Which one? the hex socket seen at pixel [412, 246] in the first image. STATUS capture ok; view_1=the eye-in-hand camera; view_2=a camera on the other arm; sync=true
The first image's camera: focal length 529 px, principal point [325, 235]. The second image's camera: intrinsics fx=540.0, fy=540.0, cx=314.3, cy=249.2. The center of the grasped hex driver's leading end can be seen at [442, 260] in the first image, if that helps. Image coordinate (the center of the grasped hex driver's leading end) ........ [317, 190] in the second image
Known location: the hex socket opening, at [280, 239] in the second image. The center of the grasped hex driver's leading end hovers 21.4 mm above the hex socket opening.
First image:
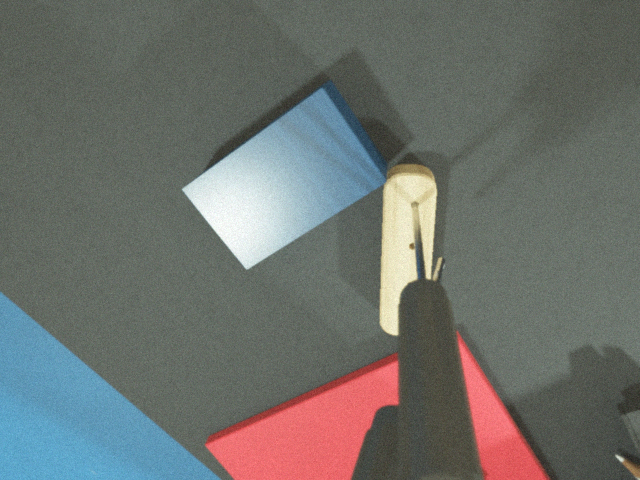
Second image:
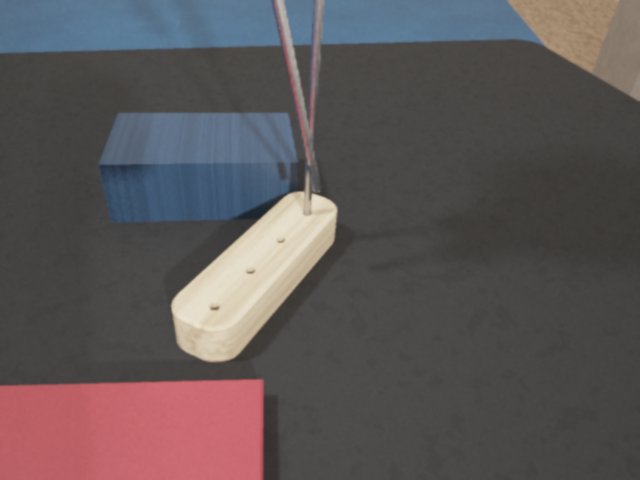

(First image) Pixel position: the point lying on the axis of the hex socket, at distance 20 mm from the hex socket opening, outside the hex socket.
[413, 266]
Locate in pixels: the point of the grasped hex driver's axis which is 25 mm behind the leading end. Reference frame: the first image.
[432, 297]
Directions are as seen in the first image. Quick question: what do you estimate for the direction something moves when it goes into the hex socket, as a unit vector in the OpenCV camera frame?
[0.12, -0.39, 0.91]
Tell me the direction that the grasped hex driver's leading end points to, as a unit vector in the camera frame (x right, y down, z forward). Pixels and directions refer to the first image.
[0.32, -0.48, 0.82]
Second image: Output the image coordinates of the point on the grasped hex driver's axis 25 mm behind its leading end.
[302, 117]
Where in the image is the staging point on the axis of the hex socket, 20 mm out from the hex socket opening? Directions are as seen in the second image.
[281, 190]
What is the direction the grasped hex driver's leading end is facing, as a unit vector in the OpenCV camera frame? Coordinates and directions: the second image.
[0.18, 0.77, 0.62]
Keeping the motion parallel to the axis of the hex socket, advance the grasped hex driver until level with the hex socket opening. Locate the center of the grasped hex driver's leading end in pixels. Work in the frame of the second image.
[313, 243]
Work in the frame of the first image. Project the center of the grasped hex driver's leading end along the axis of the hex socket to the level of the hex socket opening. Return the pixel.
[438, 238]
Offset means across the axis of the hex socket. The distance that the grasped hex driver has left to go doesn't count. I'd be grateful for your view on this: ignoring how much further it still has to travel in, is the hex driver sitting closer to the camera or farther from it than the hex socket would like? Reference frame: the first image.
closer
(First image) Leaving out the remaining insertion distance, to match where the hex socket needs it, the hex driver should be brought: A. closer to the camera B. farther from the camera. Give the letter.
B
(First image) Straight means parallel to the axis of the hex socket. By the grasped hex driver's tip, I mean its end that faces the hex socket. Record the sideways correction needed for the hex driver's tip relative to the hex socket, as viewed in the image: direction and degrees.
Left, 12°
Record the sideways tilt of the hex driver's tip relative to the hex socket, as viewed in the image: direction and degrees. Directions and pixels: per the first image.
Right, 12°
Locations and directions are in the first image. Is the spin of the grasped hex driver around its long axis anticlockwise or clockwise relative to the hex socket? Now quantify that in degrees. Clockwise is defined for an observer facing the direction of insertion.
Can't tell exactly from this view: probably between 7° clockwise and 30° anticlockwise. I'd look again from closer, or from another side.
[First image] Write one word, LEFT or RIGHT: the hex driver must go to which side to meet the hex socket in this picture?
LEFT
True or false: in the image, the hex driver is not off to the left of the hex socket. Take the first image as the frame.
True
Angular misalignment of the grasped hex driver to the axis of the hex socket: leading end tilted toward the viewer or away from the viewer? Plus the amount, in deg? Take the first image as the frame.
5° toward
